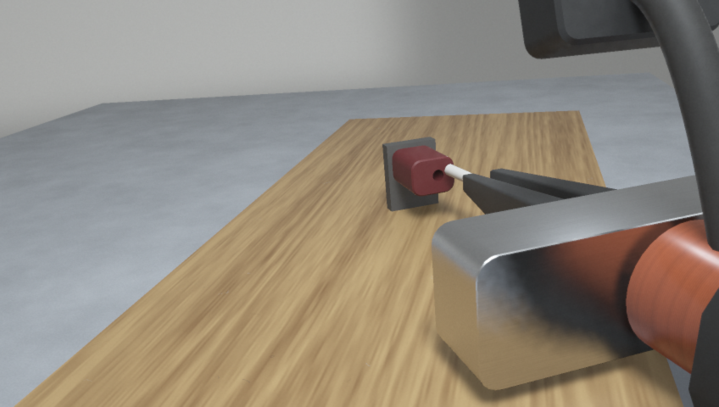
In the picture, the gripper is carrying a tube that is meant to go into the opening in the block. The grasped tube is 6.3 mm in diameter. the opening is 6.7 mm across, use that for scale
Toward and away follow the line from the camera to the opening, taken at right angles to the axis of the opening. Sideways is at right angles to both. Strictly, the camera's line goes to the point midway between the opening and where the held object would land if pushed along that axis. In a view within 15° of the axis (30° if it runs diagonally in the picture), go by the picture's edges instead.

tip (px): (449, 169)
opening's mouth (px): (438, 175)
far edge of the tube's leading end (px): (453, 171)
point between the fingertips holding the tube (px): (481, 179)
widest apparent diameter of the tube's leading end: 11 px
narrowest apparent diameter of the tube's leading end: 9 px
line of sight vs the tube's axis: 41°
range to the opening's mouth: 38.8 cm
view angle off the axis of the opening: 27°
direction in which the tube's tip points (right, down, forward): [-0.49, -0.31, 0.82]
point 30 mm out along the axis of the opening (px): (461, 188)
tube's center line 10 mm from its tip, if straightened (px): (456, 173)
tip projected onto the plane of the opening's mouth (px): (447, 168)

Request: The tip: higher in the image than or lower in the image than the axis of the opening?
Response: higher

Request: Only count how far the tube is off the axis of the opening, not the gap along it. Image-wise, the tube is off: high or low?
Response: High

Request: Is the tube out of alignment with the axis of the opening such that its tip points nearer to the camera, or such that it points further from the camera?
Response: nearer

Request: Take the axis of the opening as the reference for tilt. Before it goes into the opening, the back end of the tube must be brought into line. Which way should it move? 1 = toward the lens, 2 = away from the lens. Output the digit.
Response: 1

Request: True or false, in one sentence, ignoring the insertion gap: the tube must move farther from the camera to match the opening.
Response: False, it must not move farther from the camera.
